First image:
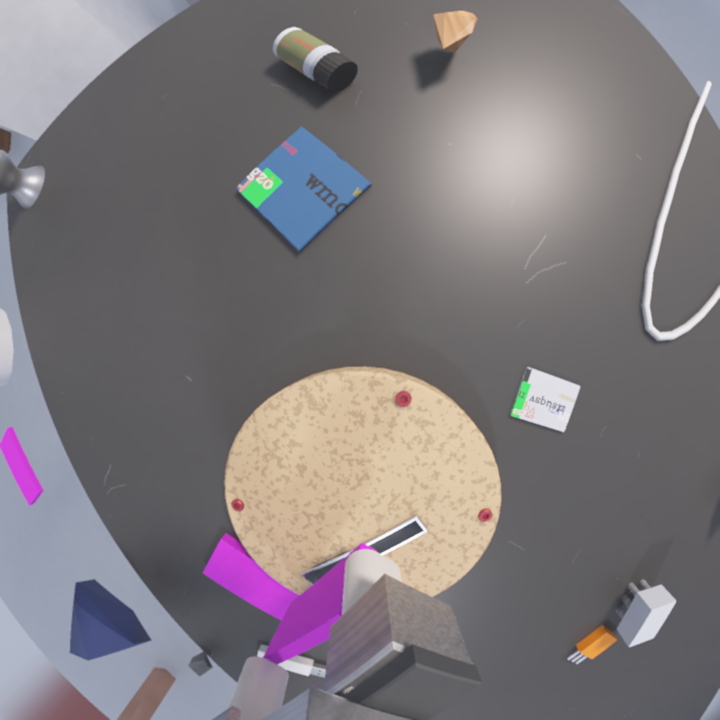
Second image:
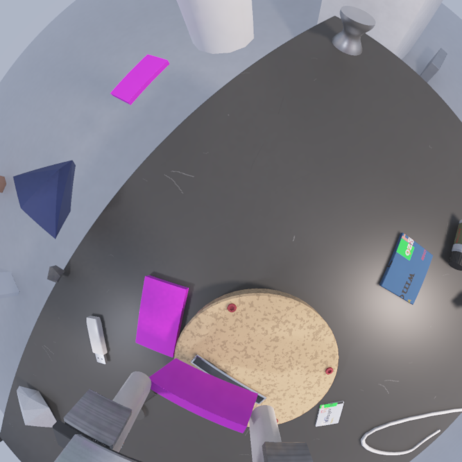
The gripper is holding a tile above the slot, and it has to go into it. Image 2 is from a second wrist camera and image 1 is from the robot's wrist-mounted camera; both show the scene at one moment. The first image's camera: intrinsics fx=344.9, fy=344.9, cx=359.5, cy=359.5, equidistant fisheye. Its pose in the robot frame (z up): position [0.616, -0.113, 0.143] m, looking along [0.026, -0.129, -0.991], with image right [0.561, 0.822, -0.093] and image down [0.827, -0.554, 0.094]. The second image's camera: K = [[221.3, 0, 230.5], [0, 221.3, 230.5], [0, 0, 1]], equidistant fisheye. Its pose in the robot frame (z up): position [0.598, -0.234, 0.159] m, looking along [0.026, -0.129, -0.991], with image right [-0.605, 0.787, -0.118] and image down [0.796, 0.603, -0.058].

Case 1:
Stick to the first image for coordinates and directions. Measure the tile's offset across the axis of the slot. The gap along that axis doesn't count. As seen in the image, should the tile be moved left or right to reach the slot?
Right

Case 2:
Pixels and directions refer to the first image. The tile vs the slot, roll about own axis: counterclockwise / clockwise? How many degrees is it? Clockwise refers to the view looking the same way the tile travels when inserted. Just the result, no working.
counterclockwise, 19°

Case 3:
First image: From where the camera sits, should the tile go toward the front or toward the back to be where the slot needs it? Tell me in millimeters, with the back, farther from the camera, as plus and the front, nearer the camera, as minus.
-7.3 mm

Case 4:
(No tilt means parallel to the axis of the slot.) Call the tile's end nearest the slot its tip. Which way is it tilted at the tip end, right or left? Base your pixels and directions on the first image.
right

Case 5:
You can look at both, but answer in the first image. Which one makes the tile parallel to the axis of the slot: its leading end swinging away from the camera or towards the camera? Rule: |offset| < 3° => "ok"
away

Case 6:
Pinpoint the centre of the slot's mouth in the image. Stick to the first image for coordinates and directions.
(360, 556)

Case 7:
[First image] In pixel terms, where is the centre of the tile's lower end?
(328, 580)

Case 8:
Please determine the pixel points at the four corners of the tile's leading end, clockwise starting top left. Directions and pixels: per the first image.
(290, 602), (362, 541), (376, 550), (302, 609)

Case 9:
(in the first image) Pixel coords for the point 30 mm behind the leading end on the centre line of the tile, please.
(307, 631)

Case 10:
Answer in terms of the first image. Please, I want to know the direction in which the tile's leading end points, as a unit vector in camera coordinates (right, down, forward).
[0.21, -0.21, 0.96]

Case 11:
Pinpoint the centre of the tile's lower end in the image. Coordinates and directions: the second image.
(214, 380)

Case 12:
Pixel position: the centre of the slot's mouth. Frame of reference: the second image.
(229, 382)

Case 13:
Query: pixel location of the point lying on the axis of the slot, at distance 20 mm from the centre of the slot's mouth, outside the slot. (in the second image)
(225, 397)

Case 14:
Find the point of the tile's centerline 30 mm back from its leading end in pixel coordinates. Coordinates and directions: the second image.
(197, 401)

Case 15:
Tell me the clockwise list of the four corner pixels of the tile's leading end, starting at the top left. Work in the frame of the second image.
(175, 357), (258, 393), (254, 400), (173, 364)

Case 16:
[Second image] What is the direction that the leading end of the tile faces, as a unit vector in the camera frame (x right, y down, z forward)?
[0.27, 0.13, 0.96]

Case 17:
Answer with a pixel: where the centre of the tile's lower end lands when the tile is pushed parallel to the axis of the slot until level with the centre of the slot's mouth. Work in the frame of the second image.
(217, 370)

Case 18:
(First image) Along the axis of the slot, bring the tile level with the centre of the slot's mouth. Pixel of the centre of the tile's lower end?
(333, 562)

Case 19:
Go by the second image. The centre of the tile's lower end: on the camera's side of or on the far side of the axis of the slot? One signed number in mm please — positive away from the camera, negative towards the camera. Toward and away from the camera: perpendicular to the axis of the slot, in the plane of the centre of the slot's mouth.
-8.8

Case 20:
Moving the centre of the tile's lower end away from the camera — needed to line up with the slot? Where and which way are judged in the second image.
yes

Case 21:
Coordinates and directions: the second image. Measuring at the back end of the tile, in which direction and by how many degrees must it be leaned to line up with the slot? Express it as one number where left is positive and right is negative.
-9°

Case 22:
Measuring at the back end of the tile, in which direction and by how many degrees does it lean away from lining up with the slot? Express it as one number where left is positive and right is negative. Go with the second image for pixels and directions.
+9°
